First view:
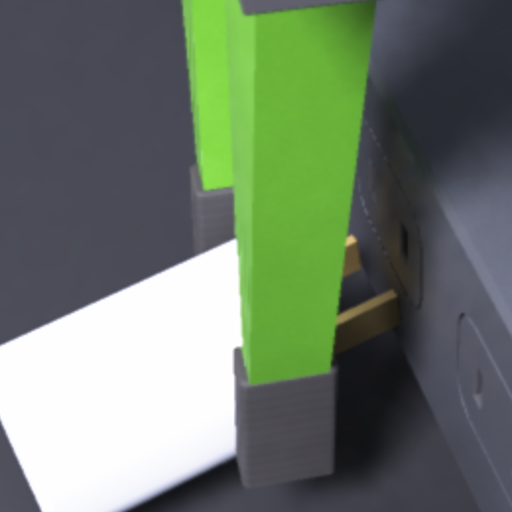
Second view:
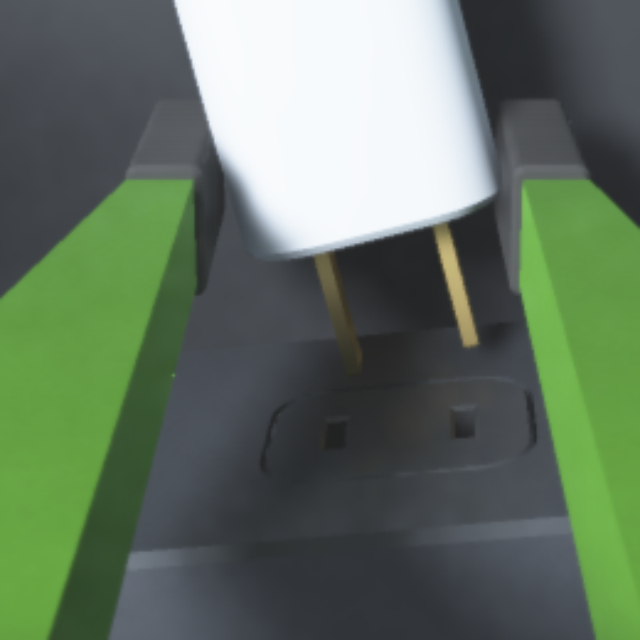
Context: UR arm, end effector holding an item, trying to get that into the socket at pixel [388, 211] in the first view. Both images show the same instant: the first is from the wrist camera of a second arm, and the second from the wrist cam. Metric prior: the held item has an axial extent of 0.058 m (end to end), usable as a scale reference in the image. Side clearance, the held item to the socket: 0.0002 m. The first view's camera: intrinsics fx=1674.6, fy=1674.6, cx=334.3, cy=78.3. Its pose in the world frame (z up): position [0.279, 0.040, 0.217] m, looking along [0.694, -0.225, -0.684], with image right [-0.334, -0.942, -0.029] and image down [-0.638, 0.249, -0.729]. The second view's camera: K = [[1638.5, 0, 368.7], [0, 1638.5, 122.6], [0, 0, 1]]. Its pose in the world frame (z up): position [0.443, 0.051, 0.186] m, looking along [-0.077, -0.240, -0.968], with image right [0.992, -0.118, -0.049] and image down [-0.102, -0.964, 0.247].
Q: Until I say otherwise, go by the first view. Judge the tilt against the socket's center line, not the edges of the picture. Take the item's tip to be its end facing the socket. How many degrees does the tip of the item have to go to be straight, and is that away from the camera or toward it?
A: 2°, toward the camera
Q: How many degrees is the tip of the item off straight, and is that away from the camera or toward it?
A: 2°, away from the camera
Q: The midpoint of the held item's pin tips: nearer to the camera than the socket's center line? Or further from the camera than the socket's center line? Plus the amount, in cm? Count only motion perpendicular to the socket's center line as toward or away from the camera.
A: Further, 1.3 cm
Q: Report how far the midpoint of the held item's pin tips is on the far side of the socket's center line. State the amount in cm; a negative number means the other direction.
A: 1.3
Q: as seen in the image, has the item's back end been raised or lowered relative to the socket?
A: it's been lowered.
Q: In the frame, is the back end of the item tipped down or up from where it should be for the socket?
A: down
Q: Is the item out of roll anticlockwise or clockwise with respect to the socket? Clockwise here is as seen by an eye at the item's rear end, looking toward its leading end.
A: Anticlockwise
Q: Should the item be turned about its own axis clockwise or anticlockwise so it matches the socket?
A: Clockwise
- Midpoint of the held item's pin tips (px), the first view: (378, 277)
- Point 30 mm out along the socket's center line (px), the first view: (187, 269)
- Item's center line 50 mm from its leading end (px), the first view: (70, 424)
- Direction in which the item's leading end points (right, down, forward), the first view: [0.88, -0.38, 0.28]
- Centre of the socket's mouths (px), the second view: (399, 426)
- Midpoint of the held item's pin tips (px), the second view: (412, 353)
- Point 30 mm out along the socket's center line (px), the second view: (362, 130)
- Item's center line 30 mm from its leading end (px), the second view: (340, 83)
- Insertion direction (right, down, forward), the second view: [0.12, 0.96, 0.24]
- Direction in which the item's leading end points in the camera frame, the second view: [0.25, 0.95, 0.16]
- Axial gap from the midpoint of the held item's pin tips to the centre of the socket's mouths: 0.1 cm
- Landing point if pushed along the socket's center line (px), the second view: (414, 364)
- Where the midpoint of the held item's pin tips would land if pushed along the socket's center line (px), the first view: (386, 275)
